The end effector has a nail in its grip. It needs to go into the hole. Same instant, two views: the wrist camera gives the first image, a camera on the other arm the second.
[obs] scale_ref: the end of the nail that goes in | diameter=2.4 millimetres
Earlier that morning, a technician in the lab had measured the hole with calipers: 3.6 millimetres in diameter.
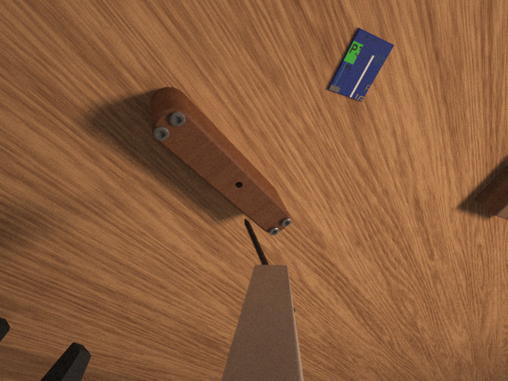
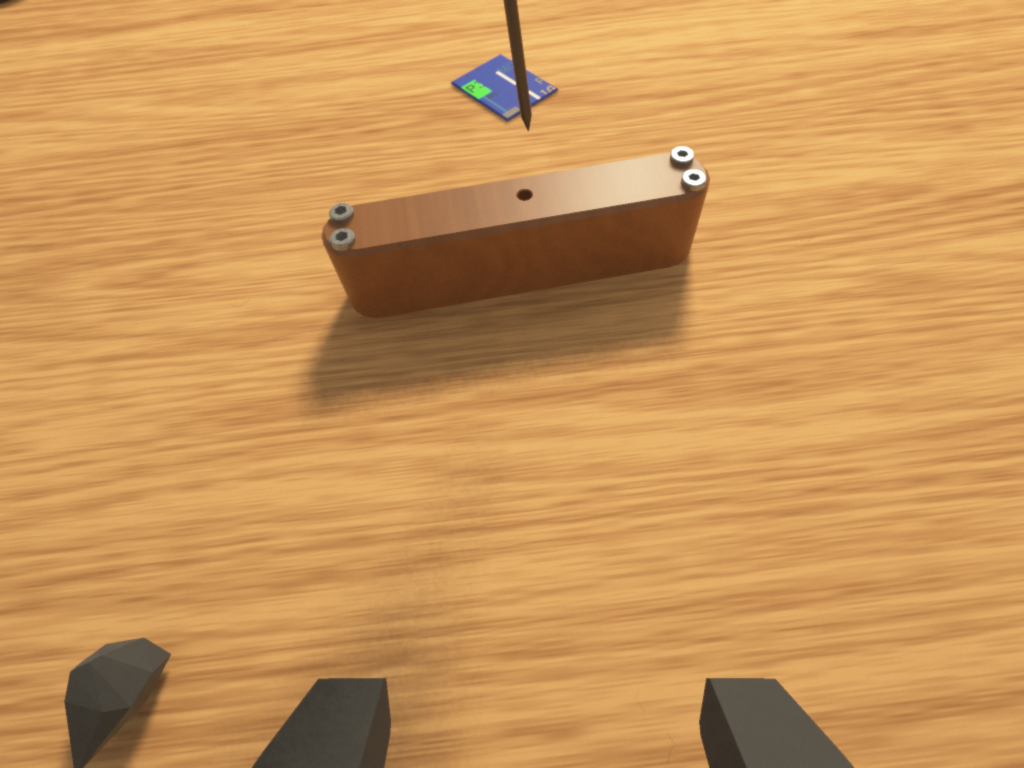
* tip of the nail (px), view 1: (244, 218)
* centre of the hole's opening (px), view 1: (238, 185)
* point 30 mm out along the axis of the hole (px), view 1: (256, 229)
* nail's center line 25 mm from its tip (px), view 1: (262, 258)
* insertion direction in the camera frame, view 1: [-0.28, -0.60, 0.75]
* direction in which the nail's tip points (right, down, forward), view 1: [-0.28, -0.51, 0.81]
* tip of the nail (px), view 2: (528, 130)
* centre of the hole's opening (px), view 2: (524, 194)
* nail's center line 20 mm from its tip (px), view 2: (514, 31)
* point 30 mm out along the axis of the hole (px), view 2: (518, 75)
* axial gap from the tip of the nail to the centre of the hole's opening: 2.0 cm
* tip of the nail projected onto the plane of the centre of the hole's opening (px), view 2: (531, 204)
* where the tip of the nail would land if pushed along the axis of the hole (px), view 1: (234, 190)
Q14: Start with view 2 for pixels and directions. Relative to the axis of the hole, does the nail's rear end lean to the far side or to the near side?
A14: far side
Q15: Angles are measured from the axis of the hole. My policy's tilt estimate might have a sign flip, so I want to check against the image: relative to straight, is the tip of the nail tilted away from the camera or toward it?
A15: The tip is tilted toward the camera.
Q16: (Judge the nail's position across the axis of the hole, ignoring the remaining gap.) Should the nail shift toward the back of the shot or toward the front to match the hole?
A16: Toward the back
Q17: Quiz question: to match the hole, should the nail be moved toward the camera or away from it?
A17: Away from it
